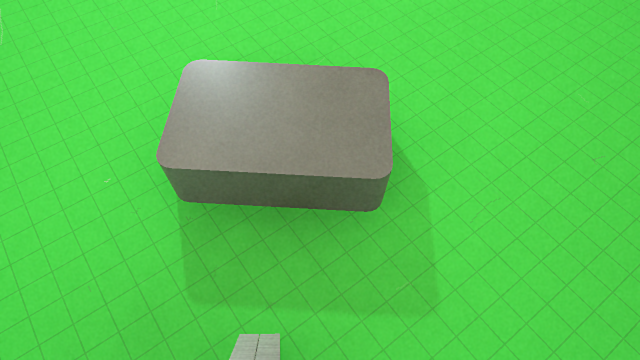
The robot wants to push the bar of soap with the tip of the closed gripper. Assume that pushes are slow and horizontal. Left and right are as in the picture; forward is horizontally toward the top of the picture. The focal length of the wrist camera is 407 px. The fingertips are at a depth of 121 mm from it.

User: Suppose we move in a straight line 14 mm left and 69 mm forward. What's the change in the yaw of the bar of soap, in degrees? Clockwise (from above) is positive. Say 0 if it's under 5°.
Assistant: 20

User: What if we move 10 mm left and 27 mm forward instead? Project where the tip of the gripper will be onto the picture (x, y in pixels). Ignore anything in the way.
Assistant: (236, 264)
